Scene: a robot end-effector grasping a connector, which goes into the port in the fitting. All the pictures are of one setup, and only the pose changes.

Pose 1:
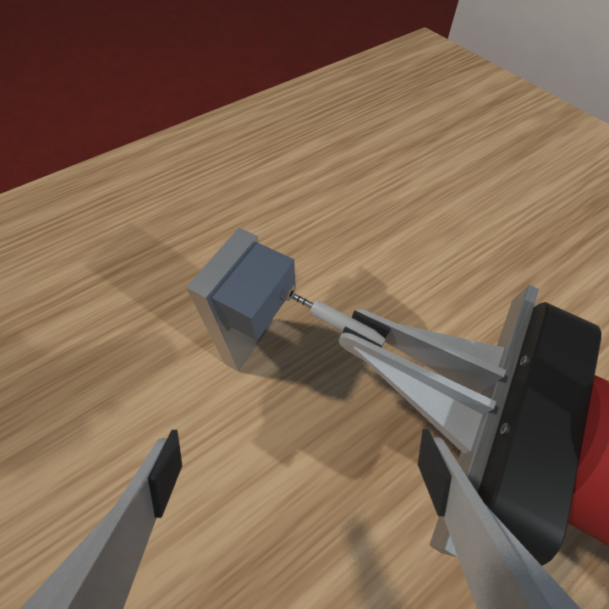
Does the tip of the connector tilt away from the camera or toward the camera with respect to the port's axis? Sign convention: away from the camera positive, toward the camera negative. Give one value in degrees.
1
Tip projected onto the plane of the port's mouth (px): [291, 295]

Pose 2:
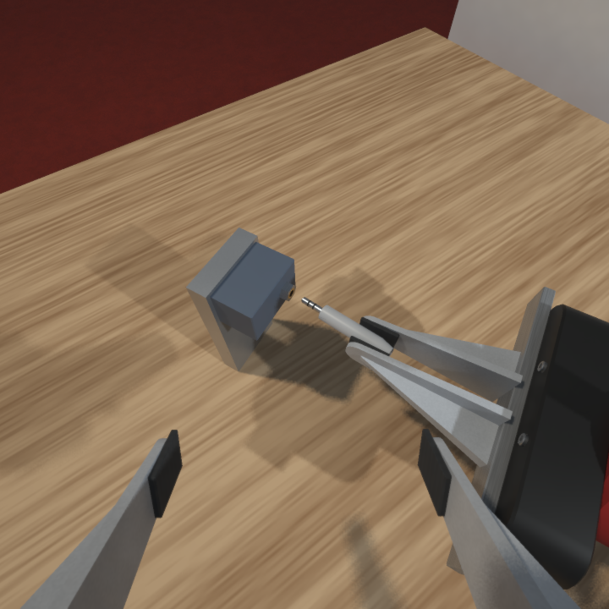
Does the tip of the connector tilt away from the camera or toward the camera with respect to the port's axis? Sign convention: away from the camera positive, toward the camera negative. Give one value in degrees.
9
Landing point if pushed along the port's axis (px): [292, 294]
